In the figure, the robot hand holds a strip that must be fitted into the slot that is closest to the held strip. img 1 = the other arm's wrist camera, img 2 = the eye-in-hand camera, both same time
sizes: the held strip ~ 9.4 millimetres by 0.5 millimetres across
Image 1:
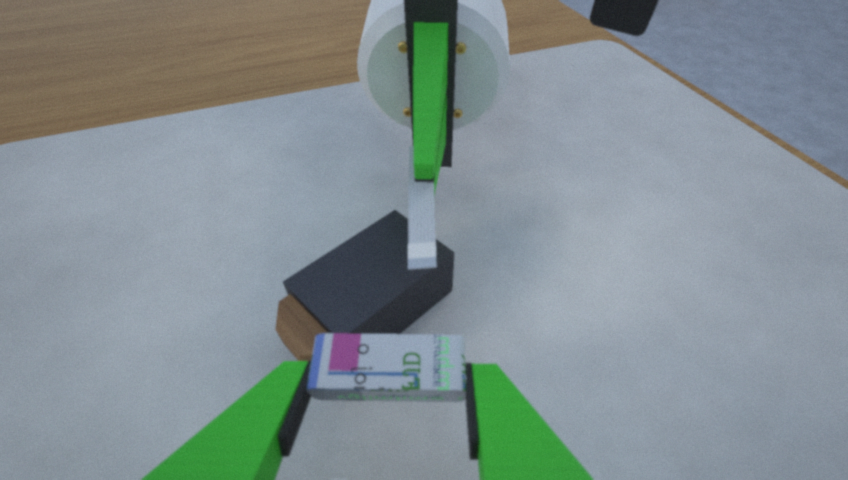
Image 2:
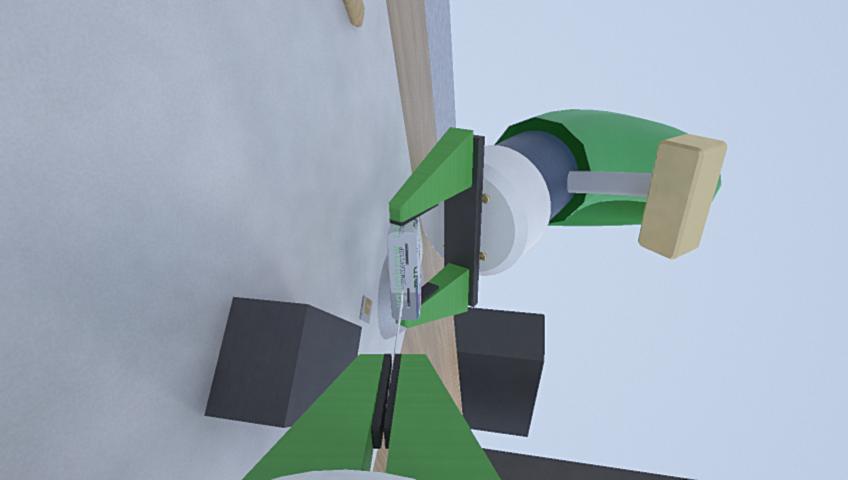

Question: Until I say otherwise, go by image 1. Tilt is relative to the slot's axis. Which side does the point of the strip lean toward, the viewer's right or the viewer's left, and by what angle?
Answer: The viewer's right, 2°
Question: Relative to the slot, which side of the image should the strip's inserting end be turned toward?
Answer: Left
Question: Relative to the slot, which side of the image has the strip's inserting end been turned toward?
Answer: Right
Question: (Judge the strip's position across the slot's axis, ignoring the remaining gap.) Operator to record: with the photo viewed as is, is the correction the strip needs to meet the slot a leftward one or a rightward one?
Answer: Rightward
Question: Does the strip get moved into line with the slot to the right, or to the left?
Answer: right
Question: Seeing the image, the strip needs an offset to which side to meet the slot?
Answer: The right
